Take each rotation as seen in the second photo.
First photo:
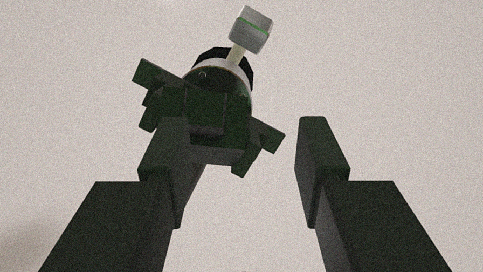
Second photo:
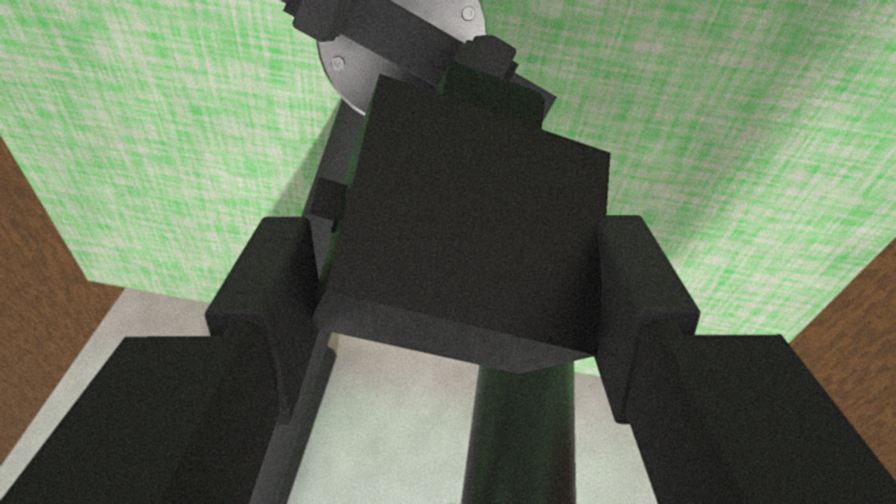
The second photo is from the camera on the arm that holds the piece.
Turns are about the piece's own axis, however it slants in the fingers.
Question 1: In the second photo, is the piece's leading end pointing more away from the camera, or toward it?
Away

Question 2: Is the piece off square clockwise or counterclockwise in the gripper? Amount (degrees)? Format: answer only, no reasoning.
Clockwise, 19°

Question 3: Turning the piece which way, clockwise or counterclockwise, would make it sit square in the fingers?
Counterclockwise
